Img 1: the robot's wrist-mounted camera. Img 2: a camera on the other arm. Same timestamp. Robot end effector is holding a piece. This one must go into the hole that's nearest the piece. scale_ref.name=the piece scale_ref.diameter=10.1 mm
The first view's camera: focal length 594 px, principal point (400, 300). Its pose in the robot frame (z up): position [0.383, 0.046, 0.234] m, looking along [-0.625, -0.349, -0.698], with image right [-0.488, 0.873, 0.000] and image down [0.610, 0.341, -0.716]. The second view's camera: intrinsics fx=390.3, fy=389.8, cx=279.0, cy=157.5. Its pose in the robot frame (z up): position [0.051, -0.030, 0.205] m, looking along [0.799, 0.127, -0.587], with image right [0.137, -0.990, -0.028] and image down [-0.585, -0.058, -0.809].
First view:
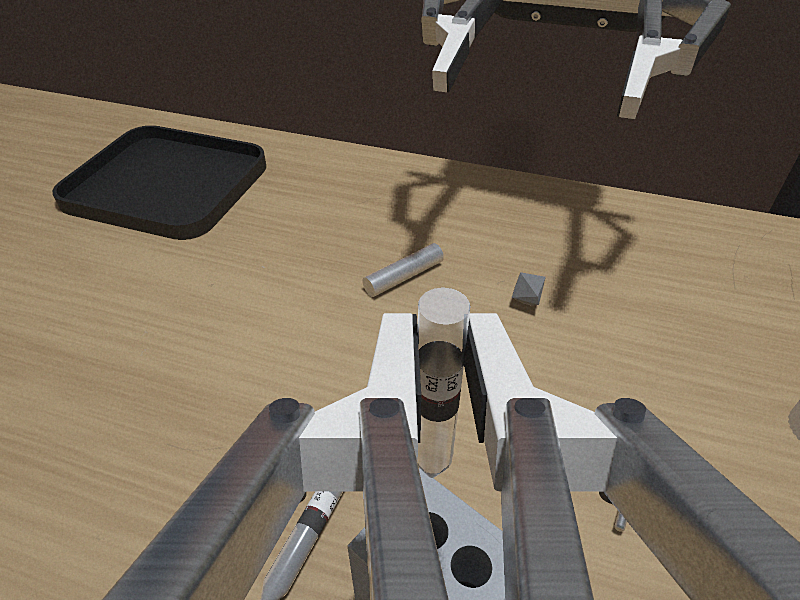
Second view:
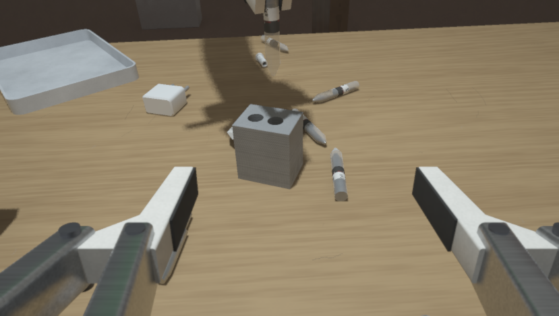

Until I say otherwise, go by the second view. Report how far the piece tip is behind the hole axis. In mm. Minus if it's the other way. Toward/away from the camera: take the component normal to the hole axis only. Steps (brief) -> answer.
The second view: bottom at (273, 75), hole at (275, 120)
The first view: bottom at (431, 473), hole at (428, 531)
Let g be the gap along the axis, d the offset away from the second view's camera, and s the offset to the right in the second view
s ≈ 0.0 mm
In the second view it looks 32.3 mm out along the axis: 0.86 g + 0.51 d = 32.3
In the first view it looks 14.4 mm out along the axis: 0.42 g - 0.88 d + 0.21 s = 14.4
Solving: g = 36.8 mm, d = 1.2 mm
Final answer: 1.2
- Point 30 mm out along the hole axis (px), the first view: (432, 483)
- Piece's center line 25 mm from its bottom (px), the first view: (435, 420)
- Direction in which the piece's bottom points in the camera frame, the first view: [0.00, 0.72, 0.70]
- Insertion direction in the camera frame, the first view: [0.00, 0.72, 0.70]
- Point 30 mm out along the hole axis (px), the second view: (274, 85)
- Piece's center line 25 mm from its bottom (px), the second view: (272, 41)
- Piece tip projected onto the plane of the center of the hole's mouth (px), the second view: (275, 120)
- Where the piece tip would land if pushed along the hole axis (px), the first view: (427, 534)
